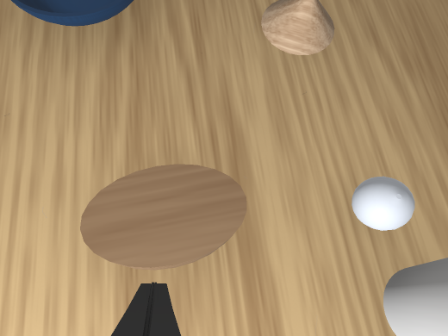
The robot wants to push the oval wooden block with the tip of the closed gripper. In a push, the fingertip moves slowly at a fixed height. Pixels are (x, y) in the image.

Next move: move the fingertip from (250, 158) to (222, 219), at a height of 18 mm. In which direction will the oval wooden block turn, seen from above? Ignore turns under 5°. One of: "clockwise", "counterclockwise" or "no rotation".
clockwise

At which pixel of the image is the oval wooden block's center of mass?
(166, 218)
